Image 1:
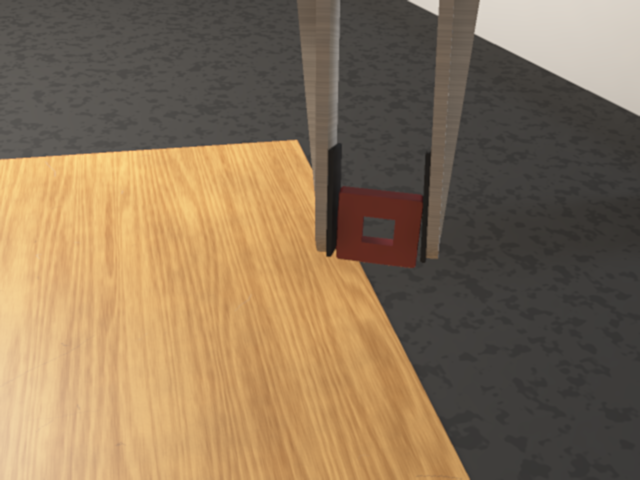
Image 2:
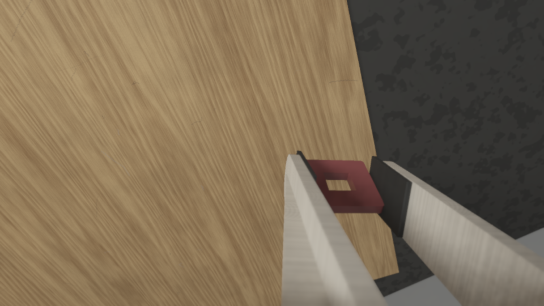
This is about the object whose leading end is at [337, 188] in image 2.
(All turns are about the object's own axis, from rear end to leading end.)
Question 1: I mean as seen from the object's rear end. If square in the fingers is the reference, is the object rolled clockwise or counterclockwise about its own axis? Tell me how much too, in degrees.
4° counterclockwise
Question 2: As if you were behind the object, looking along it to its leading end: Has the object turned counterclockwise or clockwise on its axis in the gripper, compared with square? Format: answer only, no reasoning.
Counterclockwise
